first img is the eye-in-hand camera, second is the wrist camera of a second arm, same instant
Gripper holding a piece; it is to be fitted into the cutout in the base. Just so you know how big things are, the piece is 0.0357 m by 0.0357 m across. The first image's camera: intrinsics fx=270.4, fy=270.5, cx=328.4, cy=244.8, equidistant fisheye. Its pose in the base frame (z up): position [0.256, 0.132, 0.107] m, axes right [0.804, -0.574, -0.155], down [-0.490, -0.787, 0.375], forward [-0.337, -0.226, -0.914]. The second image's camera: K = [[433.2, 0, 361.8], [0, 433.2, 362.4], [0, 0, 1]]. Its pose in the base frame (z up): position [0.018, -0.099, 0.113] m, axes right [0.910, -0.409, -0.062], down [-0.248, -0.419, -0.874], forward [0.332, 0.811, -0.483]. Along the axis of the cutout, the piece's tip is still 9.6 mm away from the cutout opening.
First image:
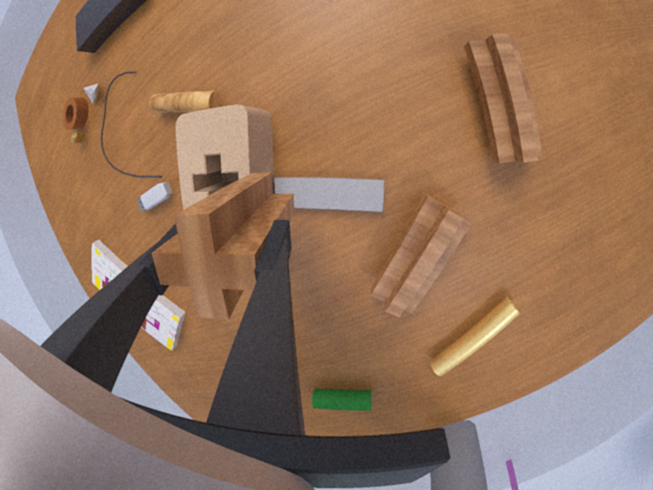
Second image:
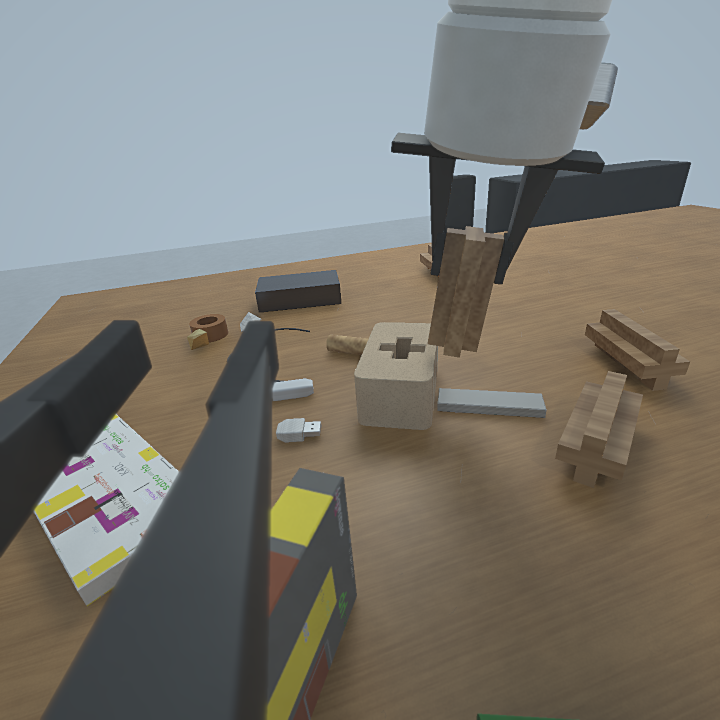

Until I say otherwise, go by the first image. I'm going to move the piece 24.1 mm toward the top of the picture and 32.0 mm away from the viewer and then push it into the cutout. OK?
No. Tilt the piece's rear end 3 degrees toward the top of the picture and 7 degrees away from the viewer, pivoting on its leading end. Then make that move, and push it straight in.
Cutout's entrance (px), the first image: [214, 182]
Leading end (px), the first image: [263, 203]
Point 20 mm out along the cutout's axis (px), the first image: [196, 189]
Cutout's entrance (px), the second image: [402, 347]
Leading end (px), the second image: [452, 344]
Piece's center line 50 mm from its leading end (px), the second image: [465, 280]
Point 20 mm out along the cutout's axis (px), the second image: [401, 324]
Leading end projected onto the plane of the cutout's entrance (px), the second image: [451, 356]
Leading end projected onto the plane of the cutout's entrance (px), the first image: [269, 200]
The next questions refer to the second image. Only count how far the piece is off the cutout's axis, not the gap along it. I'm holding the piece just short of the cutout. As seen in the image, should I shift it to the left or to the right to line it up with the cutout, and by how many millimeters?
To the left, 37.5 mm
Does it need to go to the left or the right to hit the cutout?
left
